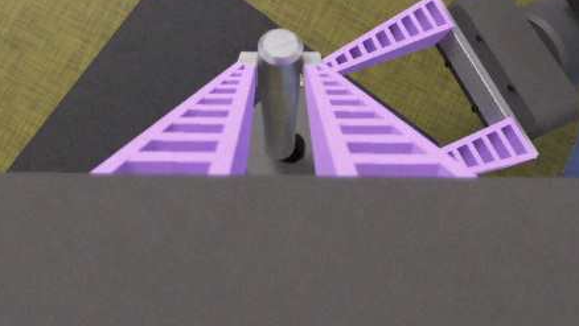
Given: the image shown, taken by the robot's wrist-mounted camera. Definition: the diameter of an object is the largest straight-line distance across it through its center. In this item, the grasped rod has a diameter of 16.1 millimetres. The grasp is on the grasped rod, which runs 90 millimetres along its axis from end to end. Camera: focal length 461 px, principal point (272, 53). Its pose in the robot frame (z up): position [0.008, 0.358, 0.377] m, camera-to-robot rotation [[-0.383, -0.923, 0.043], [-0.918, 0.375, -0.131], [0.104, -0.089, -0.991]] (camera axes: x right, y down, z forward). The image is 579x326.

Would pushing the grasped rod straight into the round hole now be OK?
No. Swing the grasped rod's back end 13° down in the image, pivoting on its leading end. Shift the grasped rod 6 mm right and 1 mm up in the image. Then guide it straight in.
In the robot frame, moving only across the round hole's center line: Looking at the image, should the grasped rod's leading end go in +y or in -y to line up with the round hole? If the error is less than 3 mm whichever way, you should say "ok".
-y
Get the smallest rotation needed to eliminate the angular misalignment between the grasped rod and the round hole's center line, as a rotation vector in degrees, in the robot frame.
[-6, -12, 2]
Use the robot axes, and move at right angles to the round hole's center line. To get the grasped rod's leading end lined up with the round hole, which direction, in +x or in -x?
-x
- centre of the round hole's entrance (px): (290, 147)
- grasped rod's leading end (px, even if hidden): (278, 146)
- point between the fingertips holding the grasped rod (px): (280, 62)
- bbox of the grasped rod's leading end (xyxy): [267, 135, 290, 157]
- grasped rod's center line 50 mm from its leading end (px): (279, 98)
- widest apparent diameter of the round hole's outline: 32 px
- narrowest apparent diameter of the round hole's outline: 31 px
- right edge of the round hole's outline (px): (305, 147)
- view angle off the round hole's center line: 10°
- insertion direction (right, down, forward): [0.02, 0.36, 0.93]
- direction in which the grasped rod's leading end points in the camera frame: [0.00, 0.57, 0.82]
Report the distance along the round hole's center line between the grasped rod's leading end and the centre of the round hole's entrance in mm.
Hard to tell when looking along the axis: probably 0 to 22 mm. A side view would settle it.
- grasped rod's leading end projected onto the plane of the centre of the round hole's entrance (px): (278, 148)
